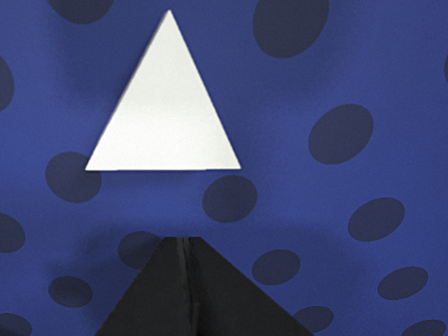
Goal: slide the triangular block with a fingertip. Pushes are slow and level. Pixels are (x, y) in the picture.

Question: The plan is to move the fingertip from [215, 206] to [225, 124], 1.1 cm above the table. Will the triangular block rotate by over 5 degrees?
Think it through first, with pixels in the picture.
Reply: In the picture, it goes mostly up.
The center of mass is at [162, 111].
The push's line passes right of the center of mass.
Pushing up, right of the center of mass, turns it counterclockwise.
Answer: Yes
